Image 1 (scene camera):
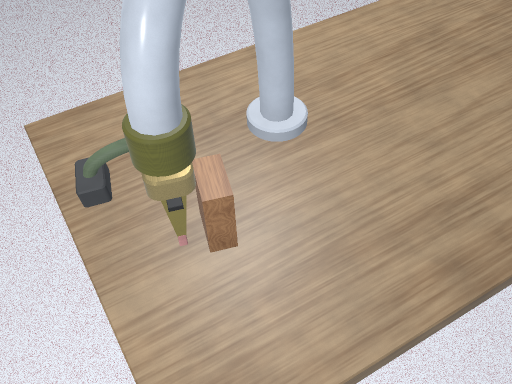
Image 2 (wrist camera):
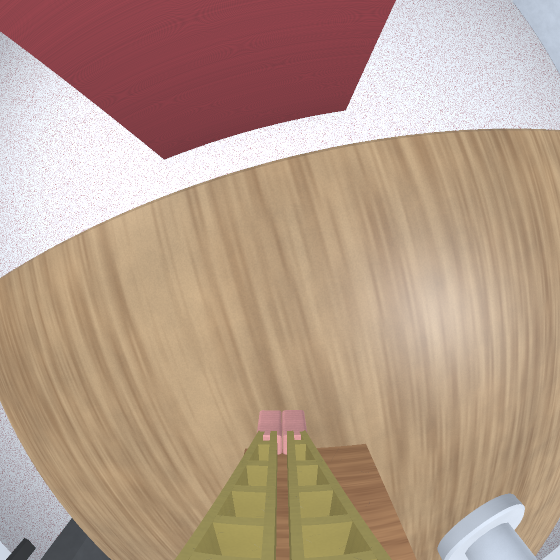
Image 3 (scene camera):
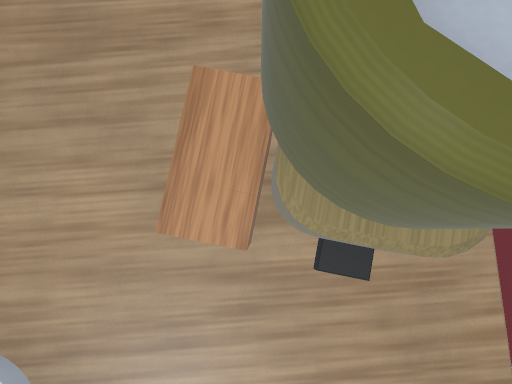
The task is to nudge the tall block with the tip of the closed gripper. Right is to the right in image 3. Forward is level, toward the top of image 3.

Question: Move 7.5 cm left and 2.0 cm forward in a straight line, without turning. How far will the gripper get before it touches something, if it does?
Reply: About 1.8 cm
